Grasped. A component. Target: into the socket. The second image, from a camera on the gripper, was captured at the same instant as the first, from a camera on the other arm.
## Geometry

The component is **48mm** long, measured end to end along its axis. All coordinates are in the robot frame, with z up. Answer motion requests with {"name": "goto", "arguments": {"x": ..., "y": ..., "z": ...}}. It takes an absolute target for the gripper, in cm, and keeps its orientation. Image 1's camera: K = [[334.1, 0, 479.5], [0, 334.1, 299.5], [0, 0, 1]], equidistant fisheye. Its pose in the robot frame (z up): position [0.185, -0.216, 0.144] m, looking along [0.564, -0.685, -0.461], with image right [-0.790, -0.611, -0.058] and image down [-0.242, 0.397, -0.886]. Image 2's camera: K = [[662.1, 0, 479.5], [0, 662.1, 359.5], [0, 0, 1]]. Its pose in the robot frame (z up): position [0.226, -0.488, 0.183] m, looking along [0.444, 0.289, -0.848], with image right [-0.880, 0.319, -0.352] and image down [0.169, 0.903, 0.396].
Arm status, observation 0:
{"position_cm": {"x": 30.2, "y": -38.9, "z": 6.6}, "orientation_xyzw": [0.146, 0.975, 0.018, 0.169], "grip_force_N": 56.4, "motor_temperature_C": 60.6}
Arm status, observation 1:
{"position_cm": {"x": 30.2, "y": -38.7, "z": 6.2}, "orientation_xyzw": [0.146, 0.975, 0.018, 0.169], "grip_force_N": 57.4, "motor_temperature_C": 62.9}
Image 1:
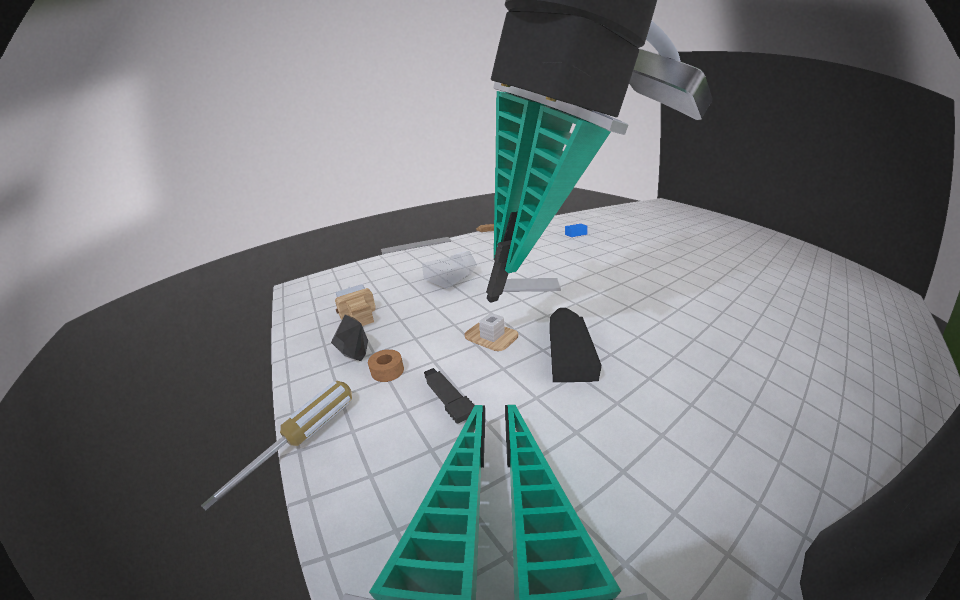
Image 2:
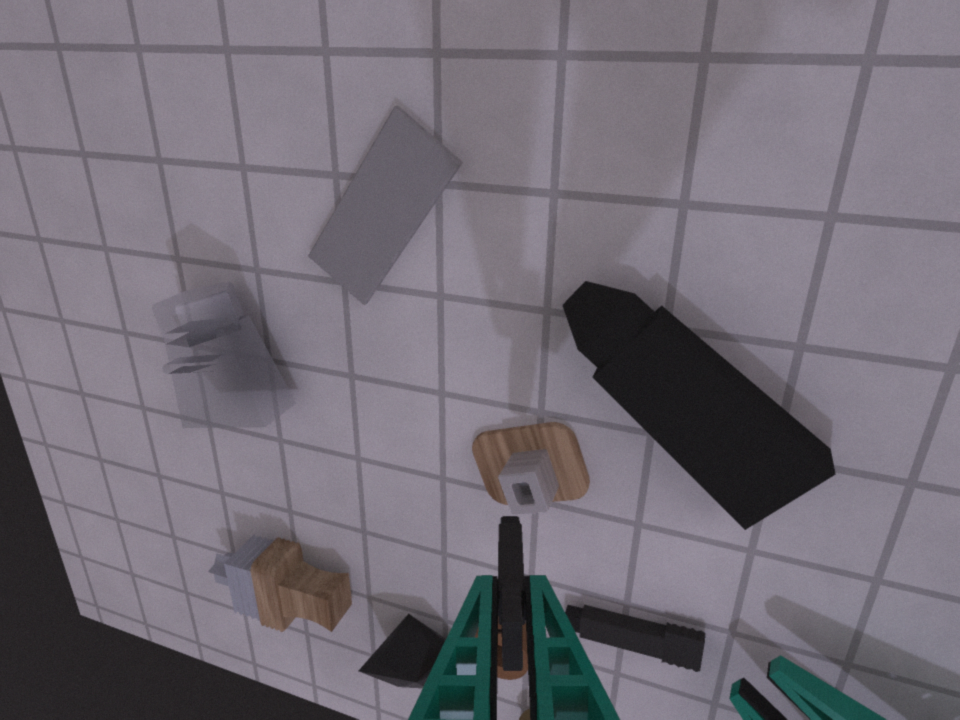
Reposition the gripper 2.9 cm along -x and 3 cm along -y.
{"name": "goto", "arguments": {"x": 27.3, "y": -41.7, "z": 6.2}}

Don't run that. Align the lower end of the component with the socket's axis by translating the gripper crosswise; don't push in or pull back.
{"name": "goto", "arguments": {"x": 30.3, "y": -38.7, "z": 6.2}}

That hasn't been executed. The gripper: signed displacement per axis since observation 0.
{"x": 0.0, "y": 0.2, "z": -0.4}
